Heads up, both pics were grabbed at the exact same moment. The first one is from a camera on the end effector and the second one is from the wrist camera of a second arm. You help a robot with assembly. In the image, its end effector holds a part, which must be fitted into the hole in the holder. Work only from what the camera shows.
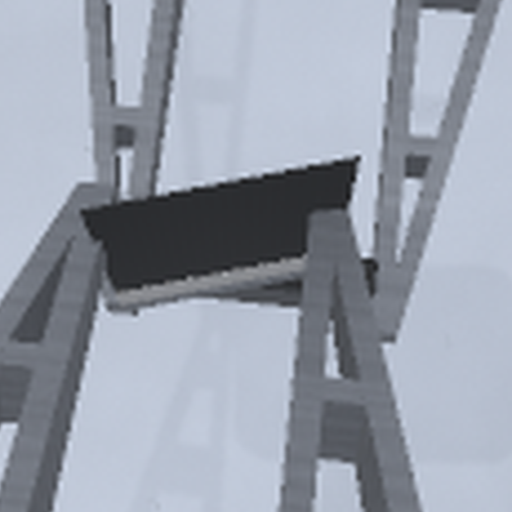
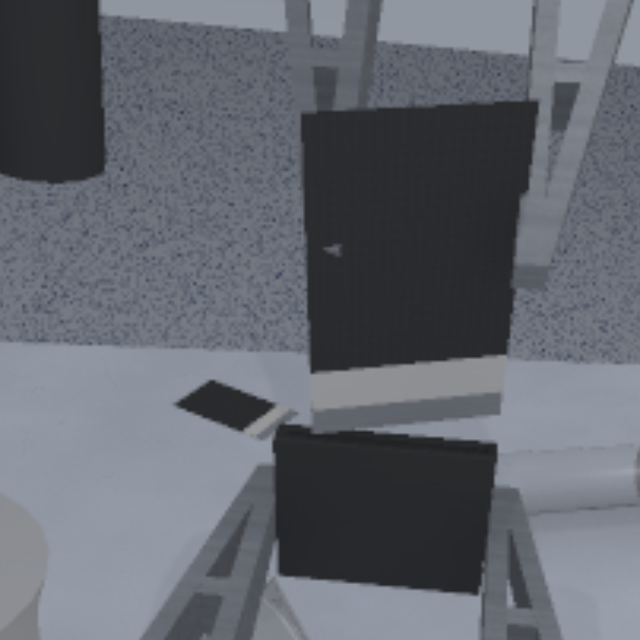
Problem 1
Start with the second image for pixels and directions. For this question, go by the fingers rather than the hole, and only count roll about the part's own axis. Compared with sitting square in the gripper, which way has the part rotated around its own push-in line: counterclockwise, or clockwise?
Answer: It has rotated counterclockwise, by 18 degrees.

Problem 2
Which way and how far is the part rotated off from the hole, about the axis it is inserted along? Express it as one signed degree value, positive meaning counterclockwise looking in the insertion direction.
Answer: +18°

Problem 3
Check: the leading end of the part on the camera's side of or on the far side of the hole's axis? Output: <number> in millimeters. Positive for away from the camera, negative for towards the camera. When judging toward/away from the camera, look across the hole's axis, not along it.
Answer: 3.5

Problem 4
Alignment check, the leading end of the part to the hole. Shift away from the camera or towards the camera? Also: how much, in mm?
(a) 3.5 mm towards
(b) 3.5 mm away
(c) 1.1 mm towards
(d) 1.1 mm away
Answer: a

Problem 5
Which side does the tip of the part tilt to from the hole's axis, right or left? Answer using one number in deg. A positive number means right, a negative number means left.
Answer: 1

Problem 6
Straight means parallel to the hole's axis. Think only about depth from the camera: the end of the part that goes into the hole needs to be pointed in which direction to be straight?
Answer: Toward the camera

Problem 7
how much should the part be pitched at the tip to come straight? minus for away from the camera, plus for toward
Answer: +6°

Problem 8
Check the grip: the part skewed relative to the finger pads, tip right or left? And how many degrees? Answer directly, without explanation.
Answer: 0 deg
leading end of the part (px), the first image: [228, 290]
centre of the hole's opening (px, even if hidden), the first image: [253, 263]
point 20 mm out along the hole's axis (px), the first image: [249, 238]
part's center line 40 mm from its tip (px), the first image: [220, 195]
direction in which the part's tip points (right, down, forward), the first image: [0.05, 0.22, 0.97]
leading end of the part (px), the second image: [407, 423]
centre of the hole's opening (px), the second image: [385, 439]
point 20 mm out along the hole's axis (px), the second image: [391, 304]
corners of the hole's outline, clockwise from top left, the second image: [287, 428], [486, 446], [486, 451], [285, 433]
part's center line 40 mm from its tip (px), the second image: [420, 138]
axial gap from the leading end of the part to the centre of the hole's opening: 0.7 mm
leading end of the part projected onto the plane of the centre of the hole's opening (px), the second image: [406, 427]
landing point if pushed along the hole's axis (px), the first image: [229, 290]
